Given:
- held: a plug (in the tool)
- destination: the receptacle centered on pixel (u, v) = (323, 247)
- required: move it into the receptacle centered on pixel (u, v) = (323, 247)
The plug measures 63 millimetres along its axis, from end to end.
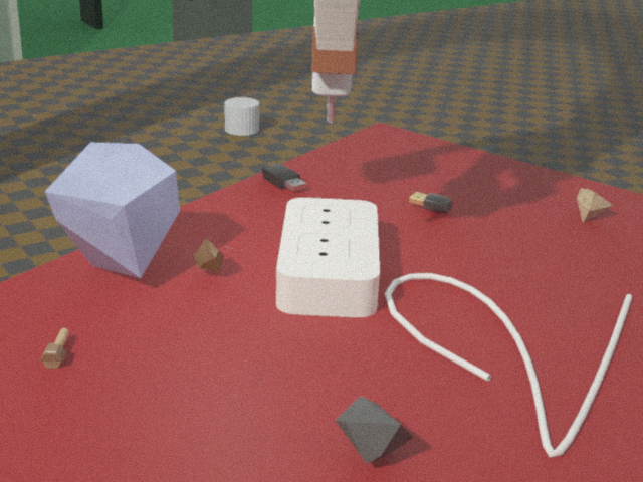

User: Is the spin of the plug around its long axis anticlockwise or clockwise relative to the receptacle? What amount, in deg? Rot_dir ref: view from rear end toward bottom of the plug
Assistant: 0°
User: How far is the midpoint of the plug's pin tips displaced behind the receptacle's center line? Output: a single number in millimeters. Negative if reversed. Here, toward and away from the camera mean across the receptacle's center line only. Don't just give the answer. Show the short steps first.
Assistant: Bottom at [330, 115], receptacle at [323, 247]
Gap along the axis ≈ 77.8 mm
Pushed straight in, it lands at [325, 232]
Its miss has a component of 14.9 px away from the viewer
Scale that way ≈ 0.7 px/mm
Offset = 14.9 / 0.7 = 21.3 mm
Final answer: +21.3
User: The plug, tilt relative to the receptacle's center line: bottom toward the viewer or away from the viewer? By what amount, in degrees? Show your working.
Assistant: Bottom at [330, 115]
20 mm back along its center line: [332, 83]
If it were straight, that would be at [332, 82]
The difference has a component of 0.8 px toward the viewer
At about 0.49 px/mm, that's 0.8 / 0.49 = 1.6 mm
Its rear end leans asin(1.6 / 20) = 5° that way, so its bottom points away from the viewer
Final answer: 5° away
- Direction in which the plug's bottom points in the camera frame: [-0.03, 0.86, 0.51]
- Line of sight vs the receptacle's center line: 64°
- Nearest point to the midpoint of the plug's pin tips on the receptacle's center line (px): [329, 126]
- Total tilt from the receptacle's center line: 5°
